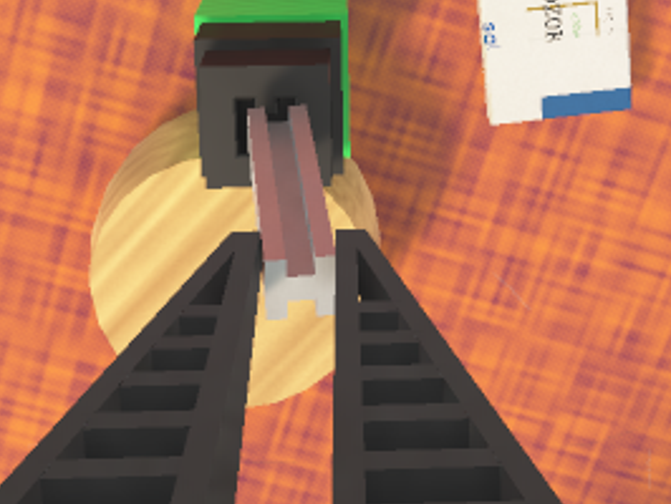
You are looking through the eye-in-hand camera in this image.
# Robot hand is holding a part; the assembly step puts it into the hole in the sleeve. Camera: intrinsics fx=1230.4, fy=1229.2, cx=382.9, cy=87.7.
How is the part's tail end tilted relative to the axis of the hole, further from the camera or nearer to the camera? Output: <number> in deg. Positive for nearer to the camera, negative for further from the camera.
-8
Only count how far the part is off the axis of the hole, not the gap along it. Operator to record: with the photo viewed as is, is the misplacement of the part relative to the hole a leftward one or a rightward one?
Rightward
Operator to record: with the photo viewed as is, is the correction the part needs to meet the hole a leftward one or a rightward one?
Leftward
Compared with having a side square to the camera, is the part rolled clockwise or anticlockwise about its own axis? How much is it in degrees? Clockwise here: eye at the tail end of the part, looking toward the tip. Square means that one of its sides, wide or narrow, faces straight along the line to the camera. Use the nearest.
clockwise, 6°
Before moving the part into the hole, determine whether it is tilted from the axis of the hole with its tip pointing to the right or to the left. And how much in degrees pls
left, 8°
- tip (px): (277, 132)
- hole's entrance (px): (266, 127)
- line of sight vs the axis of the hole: 19°
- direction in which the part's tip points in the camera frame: [-0.15, -0.44, 0.88]
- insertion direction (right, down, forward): [-0.03, -0.29, 0.96]
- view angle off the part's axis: 29°
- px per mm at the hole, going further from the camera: 5.6
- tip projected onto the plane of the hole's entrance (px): (278, 127)
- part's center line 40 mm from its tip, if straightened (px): (263, 227)
